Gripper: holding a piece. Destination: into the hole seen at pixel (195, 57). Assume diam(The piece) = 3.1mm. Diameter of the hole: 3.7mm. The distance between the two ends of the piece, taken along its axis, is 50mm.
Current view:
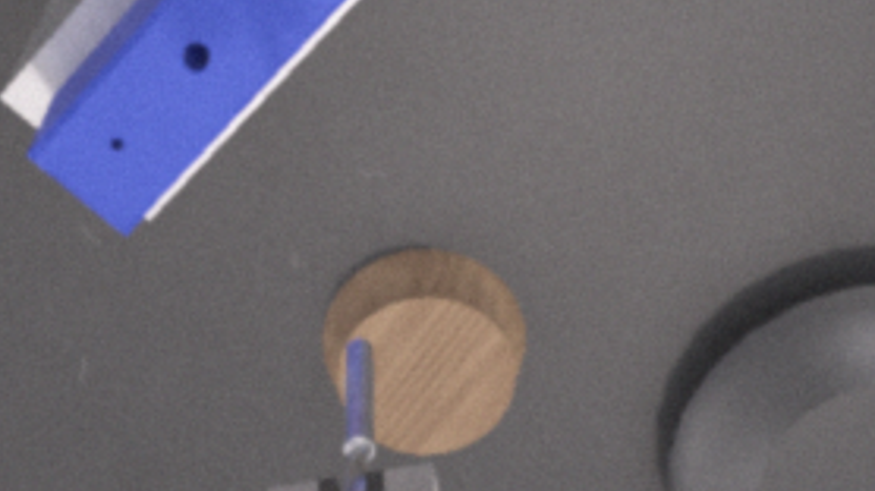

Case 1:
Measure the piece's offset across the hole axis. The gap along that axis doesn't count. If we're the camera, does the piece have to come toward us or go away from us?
toward us
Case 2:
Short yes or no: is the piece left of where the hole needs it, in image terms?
No
